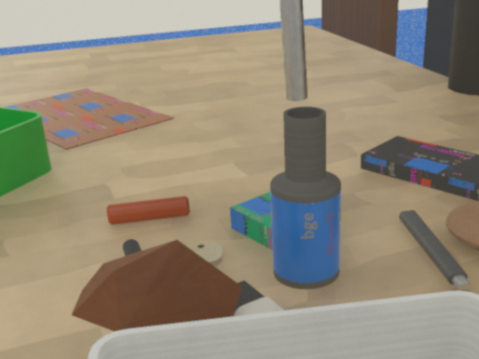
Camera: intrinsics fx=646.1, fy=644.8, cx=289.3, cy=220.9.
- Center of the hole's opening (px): (304, 112)
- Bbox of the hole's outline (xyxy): [286, 107, 323, 118]
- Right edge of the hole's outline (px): (323, 112)
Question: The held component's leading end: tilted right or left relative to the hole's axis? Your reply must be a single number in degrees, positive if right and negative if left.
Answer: 2.4
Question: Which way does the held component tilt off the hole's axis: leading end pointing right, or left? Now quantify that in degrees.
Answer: 2.4° right
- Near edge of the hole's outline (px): (304, 118)
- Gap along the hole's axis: 10 mm
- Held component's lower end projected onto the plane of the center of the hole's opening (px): (297, 118)
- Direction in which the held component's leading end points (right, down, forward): [0.06, 0.85, 0.52]
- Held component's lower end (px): (297, 97)
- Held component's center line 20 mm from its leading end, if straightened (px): (296, 51)
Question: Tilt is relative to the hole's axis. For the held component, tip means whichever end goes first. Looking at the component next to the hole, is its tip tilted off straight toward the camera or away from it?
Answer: Its tip is tilted off away from the camera.
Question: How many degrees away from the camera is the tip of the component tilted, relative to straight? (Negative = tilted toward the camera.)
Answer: 4.7°
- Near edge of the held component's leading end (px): (297, 101)
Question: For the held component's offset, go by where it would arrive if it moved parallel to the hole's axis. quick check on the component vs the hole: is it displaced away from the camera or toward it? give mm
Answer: toward the camera, 8 mm
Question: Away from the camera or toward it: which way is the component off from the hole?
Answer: toward
